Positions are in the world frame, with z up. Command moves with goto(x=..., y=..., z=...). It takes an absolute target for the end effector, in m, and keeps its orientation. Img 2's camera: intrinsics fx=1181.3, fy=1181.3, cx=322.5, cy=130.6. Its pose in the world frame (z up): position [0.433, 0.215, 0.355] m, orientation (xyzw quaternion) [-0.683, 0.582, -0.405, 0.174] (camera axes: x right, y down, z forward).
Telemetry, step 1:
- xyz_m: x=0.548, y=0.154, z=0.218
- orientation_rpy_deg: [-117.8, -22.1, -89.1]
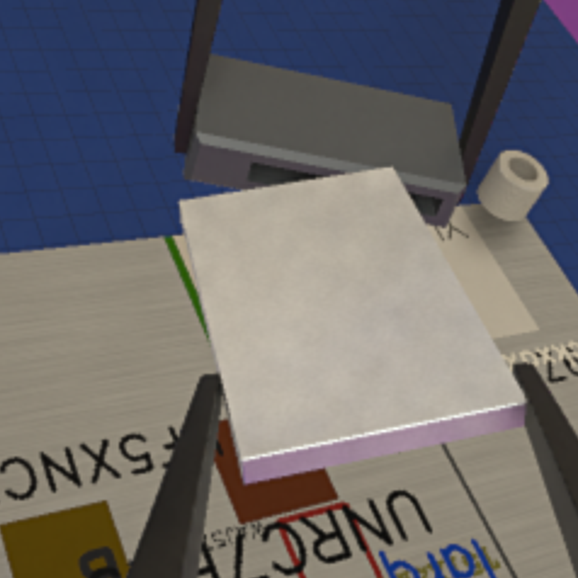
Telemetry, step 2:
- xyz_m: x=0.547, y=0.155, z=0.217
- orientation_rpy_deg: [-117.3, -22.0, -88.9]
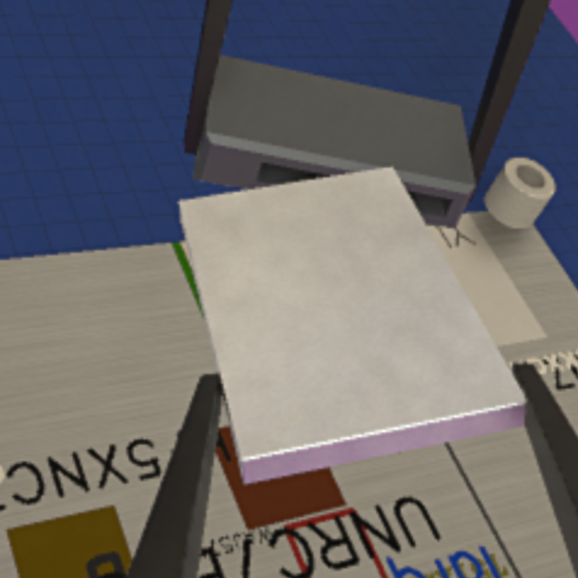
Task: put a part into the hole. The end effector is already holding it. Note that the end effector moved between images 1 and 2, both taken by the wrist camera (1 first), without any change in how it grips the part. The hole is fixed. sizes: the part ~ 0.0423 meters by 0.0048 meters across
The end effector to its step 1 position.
goto(x=0.548, y=0.154, z=0.218)
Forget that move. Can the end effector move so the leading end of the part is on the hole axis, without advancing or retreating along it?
goto(x=0.547, y=0.136, z=0.207)
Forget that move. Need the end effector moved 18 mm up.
goto(x=0.547, y=0.155, z=0.235)
